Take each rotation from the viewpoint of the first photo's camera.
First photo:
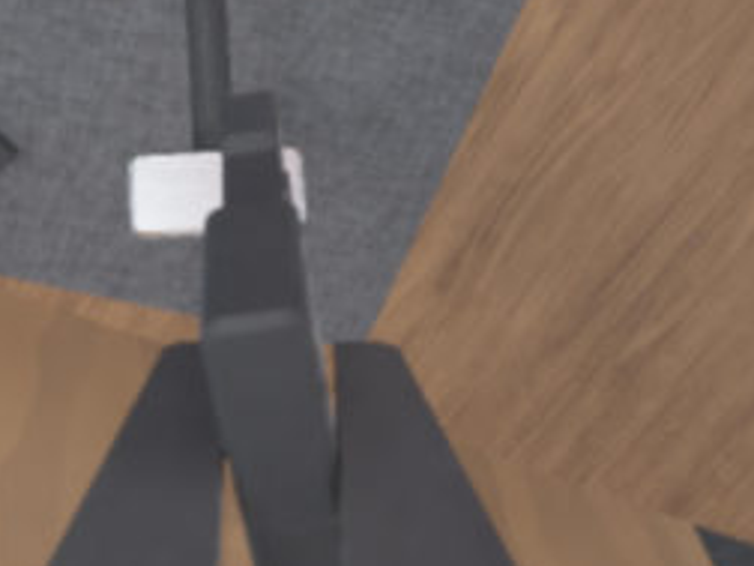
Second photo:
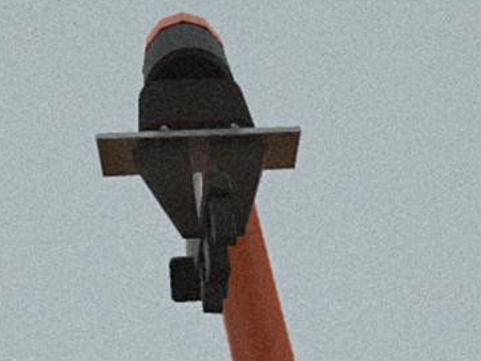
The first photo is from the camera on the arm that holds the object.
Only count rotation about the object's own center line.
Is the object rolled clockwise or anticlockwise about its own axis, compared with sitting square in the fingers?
anticlockwise
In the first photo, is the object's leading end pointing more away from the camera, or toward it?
away
